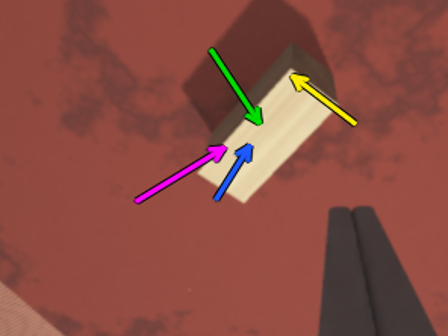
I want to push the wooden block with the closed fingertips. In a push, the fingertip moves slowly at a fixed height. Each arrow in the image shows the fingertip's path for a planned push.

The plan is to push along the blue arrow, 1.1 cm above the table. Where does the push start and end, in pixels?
From (216, 198) to (249, 146)

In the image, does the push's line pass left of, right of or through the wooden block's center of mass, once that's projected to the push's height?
Through it

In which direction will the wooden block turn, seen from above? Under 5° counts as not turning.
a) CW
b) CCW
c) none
c
